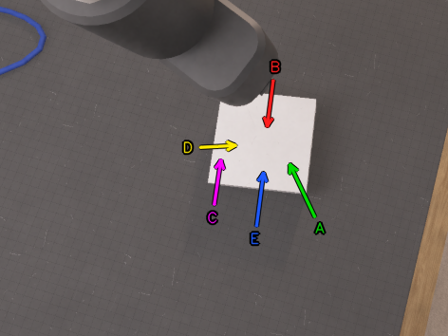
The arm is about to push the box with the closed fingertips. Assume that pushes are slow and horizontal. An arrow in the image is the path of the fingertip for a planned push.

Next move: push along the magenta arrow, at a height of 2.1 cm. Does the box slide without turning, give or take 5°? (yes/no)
no
